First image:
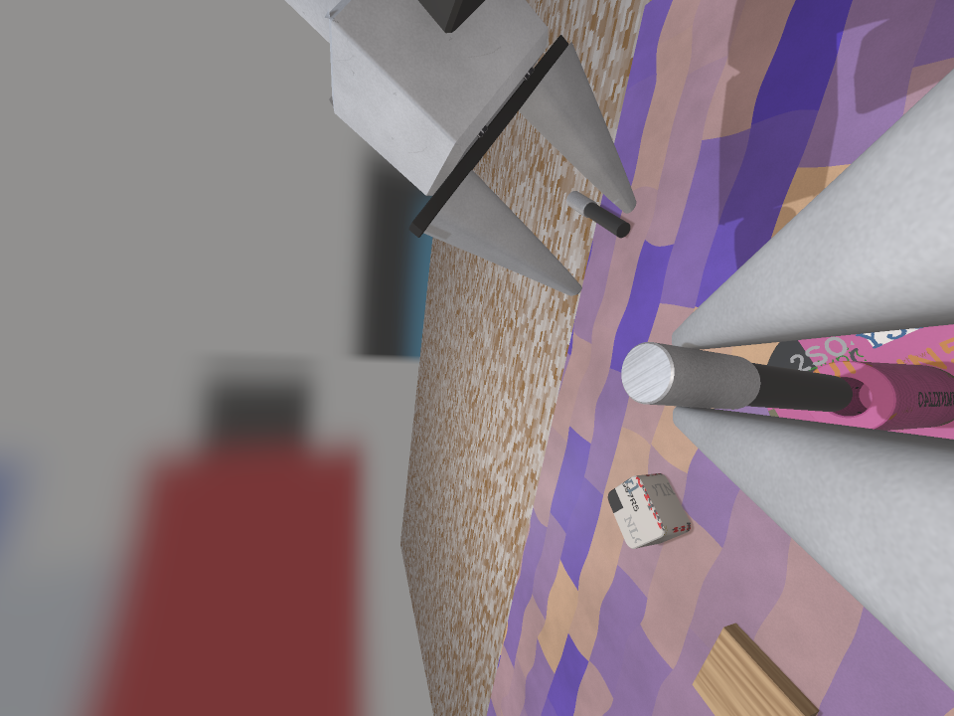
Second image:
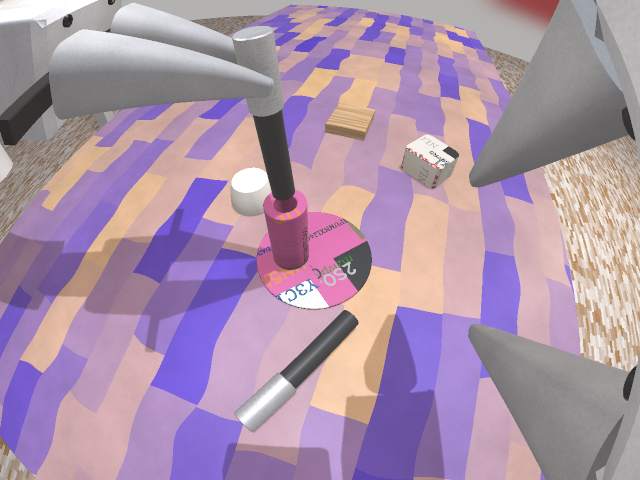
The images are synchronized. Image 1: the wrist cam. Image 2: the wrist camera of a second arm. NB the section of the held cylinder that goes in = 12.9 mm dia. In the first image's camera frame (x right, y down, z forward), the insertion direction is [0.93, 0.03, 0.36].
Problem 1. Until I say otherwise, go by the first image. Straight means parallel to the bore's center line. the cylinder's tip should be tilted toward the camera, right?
yes
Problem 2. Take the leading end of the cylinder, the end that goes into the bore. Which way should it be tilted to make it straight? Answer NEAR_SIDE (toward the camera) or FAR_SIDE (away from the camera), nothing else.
NEAR_SIDE
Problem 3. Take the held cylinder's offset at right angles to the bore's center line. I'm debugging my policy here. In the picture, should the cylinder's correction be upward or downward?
Downward
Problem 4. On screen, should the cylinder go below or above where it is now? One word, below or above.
below
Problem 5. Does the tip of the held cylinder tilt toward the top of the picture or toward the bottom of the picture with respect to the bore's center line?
Down
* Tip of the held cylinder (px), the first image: (827, 393)
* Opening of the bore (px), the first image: (844, 396)
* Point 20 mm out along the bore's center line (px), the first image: (811, 396)
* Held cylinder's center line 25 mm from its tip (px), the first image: (788, 388)
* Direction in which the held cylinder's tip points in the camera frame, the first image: [0.90, 0.10, 0.42]
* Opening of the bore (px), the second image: (285, 203)
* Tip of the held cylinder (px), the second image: (283, 191)
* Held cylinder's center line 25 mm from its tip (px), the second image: (276, 158)
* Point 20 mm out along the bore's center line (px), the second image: (282, 177)
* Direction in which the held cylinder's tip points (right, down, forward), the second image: [0.05, 0.54, 0.84]
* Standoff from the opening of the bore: 10.4 mm
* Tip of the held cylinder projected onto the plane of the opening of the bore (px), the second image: (285, 204)
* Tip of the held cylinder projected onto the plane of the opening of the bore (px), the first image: (844, 393)
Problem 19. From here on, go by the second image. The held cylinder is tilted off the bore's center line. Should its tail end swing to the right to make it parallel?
Yes
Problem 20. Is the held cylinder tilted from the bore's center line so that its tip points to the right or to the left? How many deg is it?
Right, 4°
